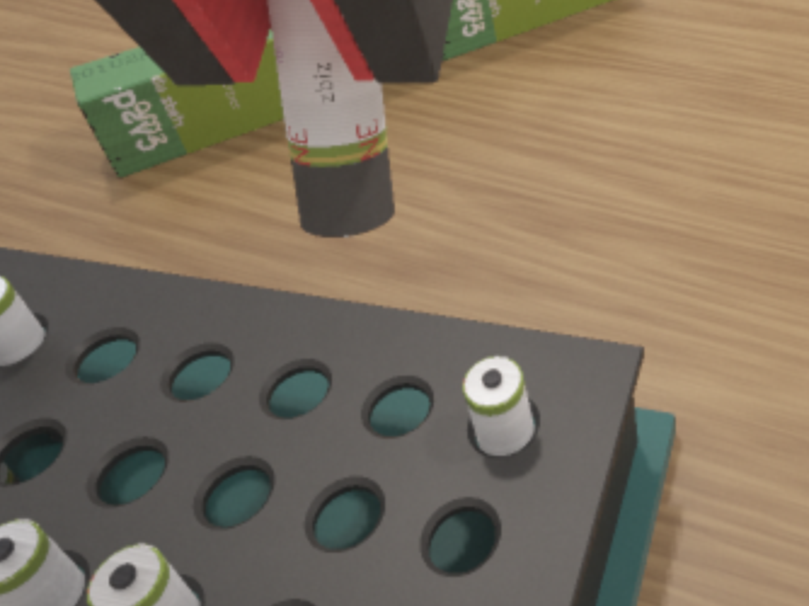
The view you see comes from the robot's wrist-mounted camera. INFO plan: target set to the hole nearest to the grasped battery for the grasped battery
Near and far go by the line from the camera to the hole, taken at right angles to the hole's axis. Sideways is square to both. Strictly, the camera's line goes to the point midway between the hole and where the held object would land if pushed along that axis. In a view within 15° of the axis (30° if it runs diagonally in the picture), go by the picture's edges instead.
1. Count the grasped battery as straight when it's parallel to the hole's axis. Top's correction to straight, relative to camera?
19° toward the camera.

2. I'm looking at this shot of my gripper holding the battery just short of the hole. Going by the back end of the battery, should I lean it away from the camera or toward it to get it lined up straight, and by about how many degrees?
Toward the camera, 19°

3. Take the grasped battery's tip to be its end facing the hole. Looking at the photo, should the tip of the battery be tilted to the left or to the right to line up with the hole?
To the right.

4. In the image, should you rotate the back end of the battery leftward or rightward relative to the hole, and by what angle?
Leftward, 11°

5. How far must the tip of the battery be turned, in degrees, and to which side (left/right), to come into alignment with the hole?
11 degrees, right
